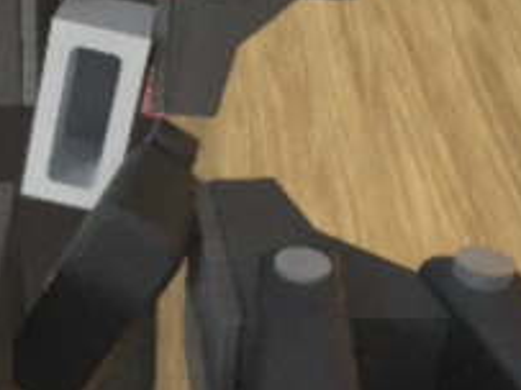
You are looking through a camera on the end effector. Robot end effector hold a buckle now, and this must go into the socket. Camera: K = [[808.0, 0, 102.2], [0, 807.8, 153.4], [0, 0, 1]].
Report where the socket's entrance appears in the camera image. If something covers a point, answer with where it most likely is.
[83, 120]

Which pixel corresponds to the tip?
[147, 180]

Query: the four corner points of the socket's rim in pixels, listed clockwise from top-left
[70, 44], [124, 56], [94, 191], [44, 180]

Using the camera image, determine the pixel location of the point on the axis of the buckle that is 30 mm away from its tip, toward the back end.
[98, 289]

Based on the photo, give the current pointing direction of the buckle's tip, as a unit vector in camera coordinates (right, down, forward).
[0.22, -0.34, 0.91]

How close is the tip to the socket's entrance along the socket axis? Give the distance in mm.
6 mm

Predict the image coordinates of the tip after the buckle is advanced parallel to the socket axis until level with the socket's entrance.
[149, 162]

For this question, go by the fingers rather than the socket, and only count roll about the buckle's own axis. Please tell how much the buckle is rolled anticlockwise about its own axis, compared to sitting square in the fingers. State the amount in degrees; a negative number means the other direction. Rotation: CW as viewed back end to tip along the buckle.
-30.3

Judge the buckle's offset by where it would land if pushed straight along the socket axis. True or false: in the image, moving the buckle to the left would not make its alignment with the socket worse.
True

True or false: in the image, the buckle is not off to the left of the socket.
True

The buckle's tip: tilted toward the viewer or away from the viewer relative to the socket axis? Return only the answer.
away

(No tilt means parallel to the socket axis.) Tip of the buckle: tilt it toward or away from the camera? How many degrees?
Toward, 1.8°

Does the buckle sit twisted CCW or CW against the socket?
It sits twisted 17.7° CW.

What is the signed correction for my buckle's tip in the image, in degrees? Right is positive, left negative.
-7.4°

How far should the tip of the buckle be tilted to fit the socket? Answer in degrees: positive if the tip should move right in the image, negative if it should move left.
-7.4°

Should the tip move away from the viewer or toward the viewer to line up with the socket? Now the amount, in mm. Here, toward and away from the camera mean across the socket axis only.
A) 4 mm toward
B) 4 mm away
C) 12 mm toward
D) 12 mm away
A

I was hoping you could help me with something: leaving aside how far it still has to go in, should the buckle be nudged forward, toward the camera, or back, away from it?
forward
